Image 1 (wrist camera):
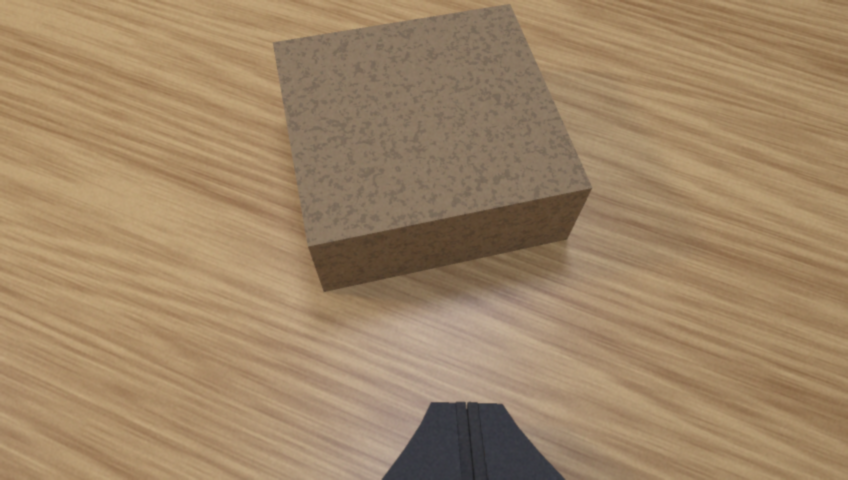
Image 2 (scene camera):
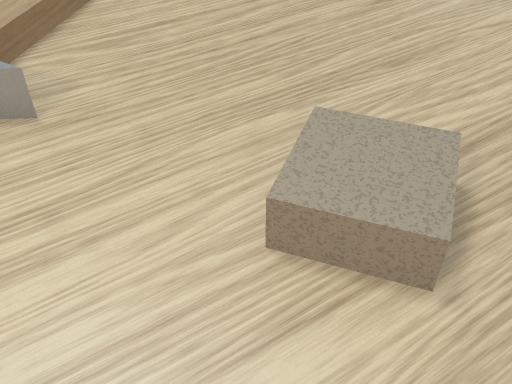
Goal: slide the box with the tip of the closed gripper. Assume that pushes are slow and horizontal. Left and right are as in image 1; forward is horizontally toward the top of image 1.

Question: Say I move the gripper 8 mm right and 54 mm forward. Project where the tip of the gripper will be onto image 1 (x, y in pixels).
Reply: (489, 200)

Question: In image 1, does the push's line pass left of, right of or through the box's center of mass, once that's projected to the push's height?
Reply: Right of it

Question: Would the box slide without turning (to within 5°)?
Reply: No

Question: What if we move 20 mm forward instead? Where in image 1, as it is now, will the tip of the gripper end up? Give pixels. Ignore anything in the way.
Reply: (460, 332)
